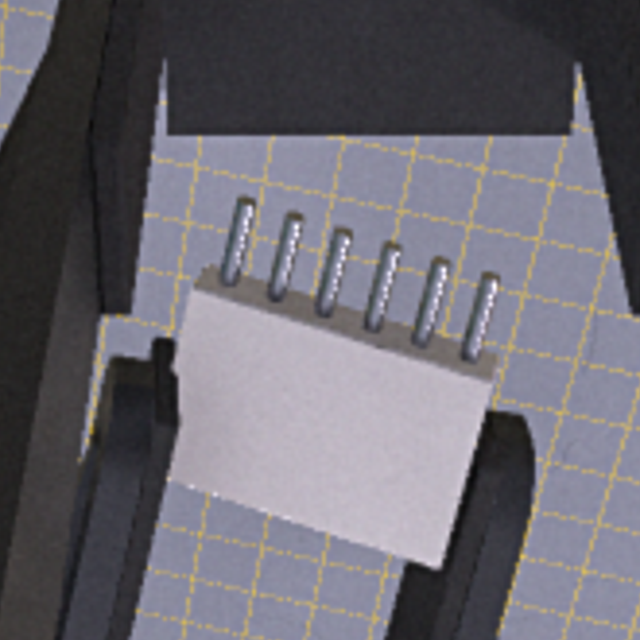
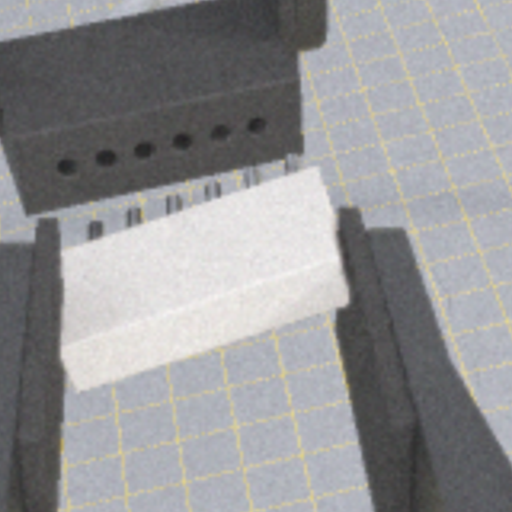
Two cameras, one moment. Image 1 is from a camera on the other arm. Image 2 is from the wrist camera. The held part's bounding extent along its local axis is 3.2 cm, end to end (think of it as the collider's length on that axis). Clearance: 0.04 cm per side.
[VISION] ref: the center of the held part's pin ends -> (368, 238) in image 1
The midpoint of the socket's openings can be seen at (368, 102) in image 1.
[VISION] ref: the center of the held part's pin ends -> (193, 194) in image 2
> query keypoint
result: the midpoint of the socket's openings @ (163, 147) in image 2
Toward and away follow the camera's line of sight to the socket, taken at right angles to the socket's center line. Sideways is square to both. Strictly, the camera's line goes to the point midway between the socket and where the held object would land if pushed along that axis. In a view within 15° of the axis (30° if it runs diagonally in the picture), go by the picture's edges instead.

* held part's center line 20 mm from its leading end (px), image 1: (323, 410)
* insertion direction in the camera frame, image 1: [0.00, -0.87, -0.48]
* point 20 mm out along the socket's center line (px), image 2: (206, 235)
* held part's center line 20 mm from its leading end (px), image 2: (199, 273)
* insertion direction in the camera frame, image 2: [-0.27, -0.58, 0.77]
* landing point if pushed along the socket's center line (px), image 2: (162, 132)
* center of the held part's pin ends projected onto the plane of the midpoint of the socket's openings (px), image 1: (369, 116)
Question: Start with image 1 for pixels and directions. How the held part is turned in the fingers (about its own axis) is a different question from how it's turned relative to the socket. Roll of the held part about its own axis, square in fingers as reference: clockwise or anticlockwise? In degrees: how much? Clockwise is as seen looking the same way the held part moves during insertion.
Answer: 18° anticlockwise
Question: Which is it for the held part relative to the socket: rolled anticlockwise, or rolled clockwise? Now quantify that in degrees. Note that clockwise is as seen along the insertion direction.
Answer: 14° anticlockwise
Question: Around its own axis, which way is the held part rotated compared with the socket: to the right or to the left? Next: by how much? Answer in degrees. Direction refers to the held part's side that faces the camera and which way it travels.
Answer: 14° left
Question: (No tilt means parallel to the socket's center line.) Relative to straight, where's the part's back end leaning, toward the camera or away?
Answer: It's leaning toward the camera.
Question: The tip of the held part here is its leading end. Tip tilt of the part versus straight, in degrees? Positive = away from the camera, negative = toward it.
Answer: +10°
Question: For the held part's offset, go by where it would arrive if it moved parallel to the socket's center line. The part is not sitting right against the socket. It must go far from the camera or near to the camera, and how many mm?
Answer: Far from the camera, by 2 mm.
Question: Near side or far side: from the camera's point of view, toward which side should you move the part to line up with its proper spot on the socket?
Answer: Far side
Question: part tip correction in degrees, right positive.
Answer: -12
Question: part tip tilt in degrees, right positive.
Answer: 12
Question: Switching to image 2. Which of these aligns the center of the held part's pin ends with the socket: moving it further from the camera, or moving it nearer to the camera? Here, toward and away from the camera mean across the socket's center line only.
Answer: further
